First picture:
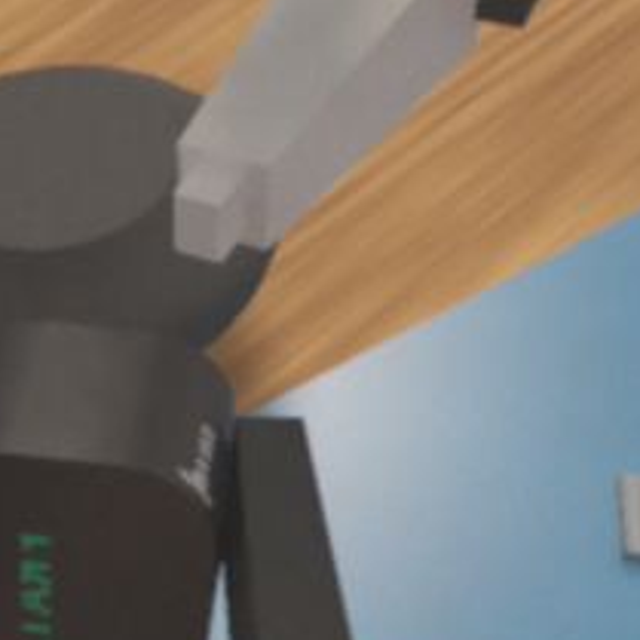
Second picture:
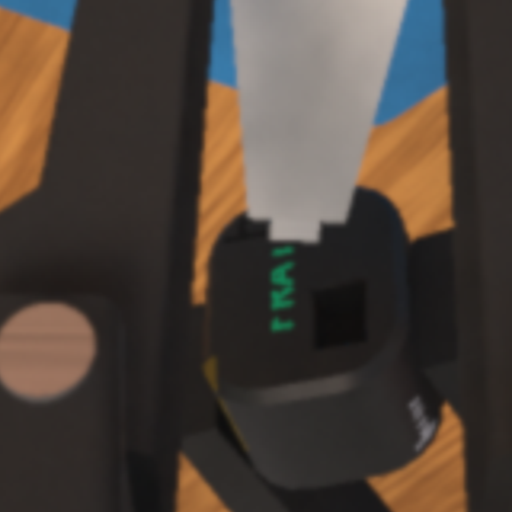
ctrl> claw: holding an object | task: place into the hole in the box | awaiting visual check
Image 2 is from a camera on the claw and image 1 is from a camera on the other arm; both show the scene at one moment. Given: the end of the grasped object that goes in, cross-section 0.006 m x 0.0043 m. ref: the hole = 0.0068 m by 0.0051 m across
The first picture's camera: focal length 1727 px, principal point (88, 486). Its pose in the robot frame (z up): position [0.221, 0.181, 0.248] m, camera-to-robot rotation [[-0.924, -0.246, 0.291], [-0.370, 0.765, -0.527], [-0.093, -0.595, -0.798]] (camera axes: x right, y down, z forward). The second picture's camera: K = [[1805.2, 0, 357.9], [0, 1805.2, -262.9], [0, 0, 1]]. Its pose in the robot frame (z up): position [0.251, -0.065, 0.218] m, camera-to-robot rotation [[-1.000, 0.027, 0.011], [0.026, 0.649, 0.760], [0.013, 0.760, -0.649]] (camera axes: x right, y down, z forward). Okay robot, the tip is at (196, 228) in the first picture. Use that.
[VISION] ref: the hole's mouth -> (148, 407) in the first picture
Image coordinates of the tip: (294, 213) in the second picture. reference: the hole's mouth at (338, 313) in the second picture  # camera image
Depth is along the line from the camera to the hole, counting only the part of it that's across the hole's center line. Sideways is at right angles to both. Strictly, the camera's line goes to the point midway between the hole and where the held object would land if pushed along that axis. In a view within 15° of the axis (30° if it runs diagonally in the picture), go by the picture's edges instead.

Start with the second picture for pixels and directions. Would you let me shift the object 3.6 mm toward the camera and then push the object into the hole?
No. That move goes the wrong way. Swing the object's back end 17° left and 10° away from the camera, pivoting on its tip. Move the object 3.6 mm away from the camera. Then push it straight in.
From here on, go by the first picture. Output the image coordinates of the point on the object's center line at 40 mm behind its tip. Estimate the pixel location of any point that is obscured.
(375, 7)
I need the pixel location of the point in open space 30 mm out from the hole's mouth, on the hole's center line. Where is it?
(193, 197)
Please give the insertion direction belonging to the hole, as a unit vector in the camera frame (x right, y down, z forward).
[-0.16, 0.66, -0.74]
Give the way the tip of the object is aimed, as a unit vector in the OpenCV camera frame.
[-0.47, 0.63, -0.62]
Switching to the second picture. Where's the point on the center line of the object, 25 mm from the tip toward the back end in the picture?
(311, 29)
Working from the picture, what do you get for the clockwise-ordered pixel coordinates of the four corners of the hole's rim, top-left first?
(313, 289), (363, 279), (364, 339), (313, 348)
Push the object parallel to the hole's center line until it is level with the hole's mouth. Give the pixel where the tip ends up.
(352, 341)
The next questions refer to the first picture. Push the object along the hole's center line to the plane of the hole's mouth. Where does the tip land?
(166, 374)
